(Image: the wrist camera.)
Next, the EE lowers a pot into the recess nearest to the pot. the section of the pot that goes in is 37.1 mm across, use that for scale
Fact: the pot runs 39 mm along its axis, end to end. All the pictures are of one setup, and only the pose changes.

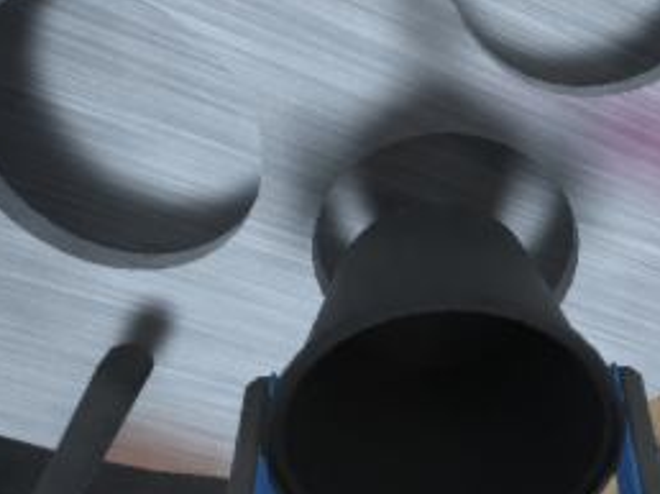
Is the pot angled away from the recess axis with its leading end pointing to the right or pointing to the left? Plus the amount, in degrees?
Left, 1.6 degrees
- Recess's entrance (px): (446, 259)
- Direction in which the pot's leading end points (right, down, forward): [-0.07, -0.51, 0.86]

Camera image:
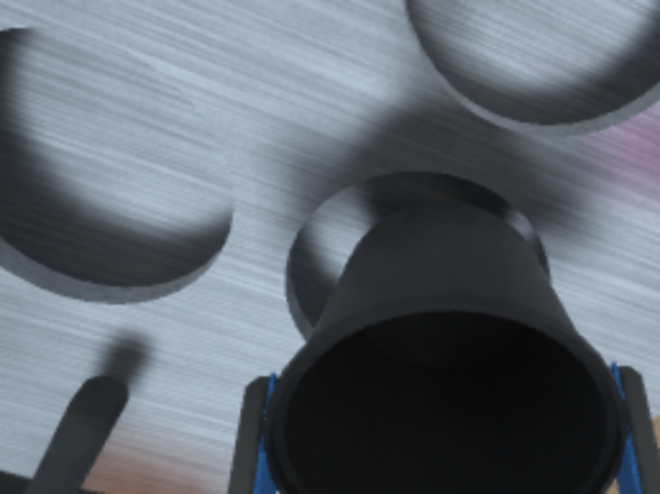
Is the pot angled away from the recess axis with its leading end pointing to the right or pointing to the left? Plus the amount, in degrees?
0.0 degrees
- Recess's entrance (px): (418, 293)
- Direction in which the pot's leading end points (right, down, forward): [-0.04, -0.51, 0.86]

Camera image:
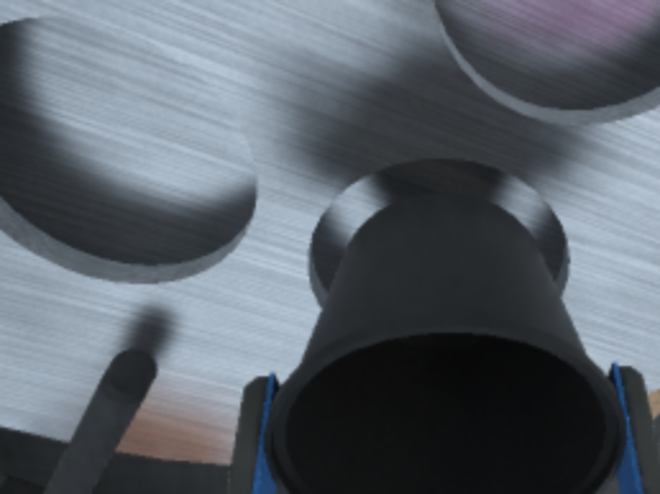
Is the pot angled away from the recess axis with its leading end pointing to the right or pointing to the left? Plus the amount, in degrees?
0.0 degrees
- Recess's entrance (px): (439, 274)
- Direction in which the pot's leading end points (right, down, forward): [-0.04, -0.60, 0.80]

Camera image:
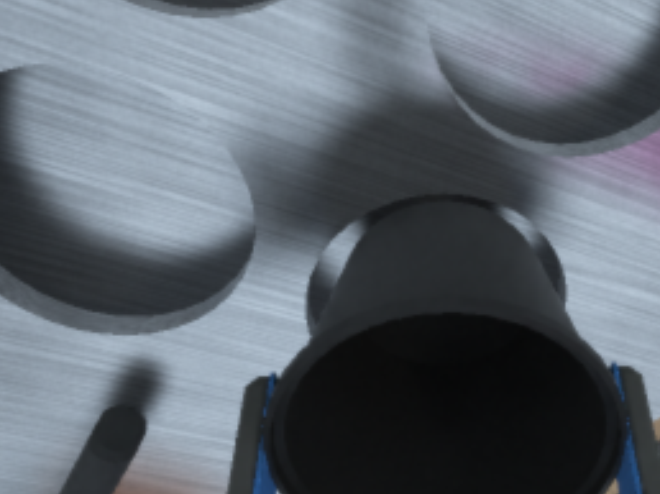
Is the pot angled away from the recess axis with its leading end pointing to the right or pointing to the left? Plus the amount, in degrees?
Right, 4.0 degrees
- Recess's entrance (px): (438, 311)
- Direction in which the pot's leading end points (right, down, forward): [-0.04, -0.52, 0.85]

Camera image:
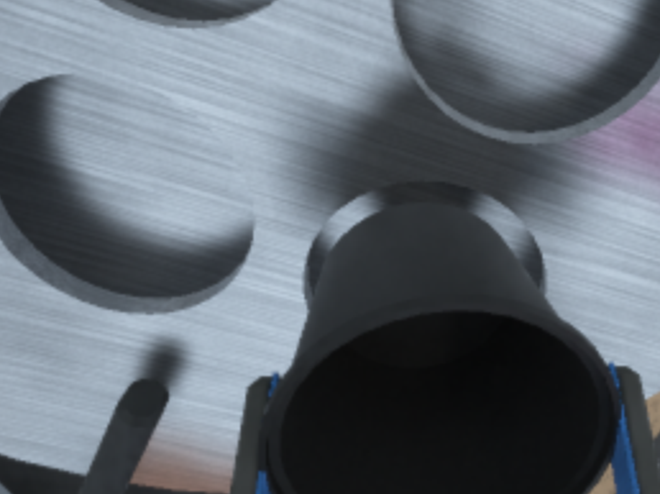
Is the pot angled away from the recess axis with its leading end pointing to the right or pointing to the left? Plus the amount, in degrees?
Left, 6.2 degrees
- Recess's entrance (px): (425, 291)
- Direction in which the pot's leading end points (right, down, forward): [-0.14, -0.51, 0.85]

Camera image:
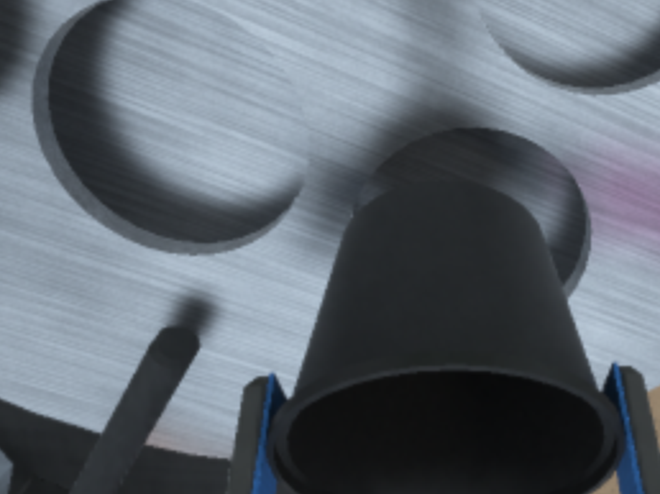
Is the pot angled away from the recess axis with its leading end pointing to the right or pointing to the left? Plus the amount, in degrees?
Right, 1.4 degrees
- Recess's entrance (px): (470, 246)
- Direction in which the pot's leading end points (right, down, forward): [-0.03, -0.73, 0.68]
